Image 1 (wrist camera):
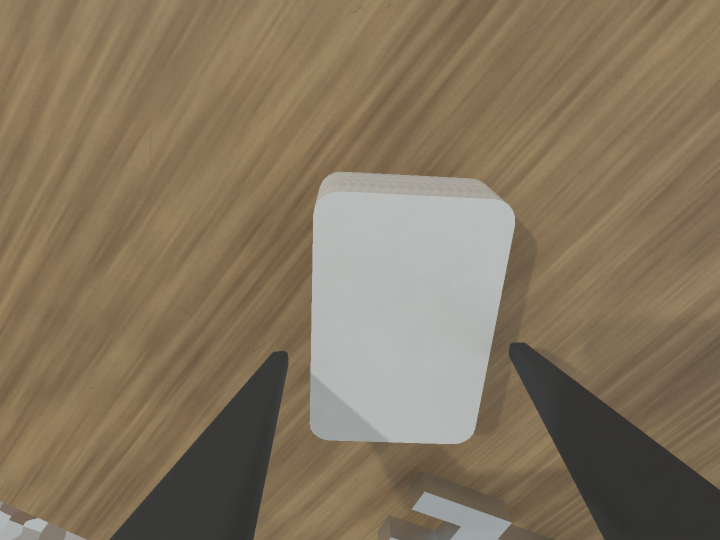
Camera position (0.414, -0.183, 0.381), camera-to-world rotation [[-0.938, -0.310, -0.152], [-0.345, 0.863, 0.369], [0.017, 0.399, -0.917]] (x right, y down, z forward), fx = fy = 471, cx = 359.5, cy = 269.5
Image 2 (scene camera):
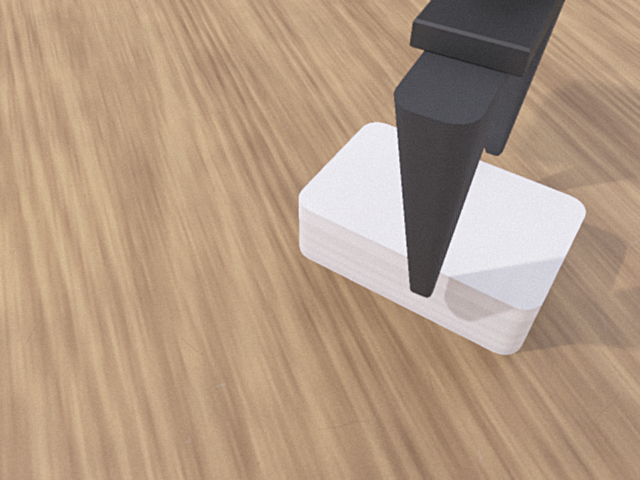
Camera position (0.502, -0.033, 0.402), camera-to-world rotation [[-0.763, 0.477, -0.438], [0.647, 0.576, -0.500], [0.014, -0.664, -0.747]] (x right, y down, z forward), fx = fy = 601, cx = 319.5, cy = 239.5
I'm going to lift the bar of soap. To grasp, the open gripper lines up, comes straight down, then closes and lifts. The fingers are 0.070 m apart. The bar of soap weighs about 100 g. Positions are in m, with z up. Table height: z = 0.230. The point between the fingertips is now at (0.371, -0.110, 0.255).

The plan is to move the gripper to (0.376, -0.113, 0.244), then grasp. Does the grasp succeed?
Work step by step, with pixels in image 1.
Open fingertips: (280, 327) and (489, 319)
Their height above the table: 0.014 m
Way in: clear.
The fingers overlap it by 0.012 m from their tips.
They meet a corner or a slope.
That's too steep for friction to hold.
Answer: No
